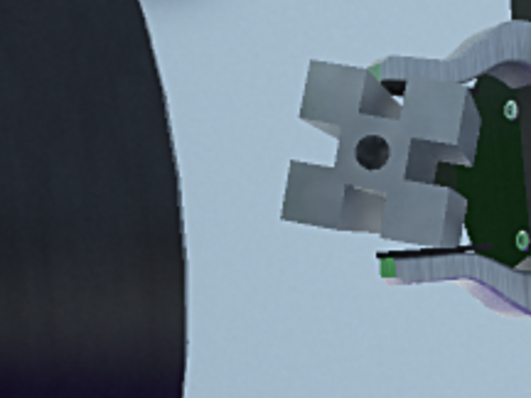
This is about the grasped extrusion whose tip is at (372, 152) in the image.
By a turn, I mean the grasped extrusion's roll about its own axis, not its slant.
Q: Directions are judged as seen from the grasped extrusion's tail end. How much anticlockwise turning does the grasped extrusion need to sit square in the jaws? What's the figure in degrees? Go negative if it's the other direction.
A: -14
